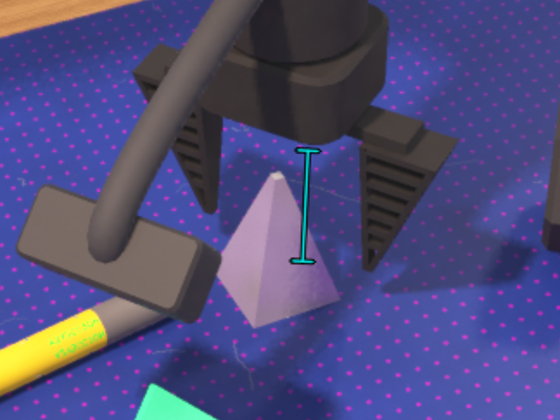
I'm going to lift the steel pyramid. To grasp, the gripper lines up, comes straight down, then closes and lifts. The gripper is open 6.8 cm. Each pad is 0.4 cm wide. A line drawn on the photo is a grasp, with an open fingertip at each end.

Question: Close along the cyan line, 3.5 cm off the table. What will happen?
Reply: It slips out as the fingers close.
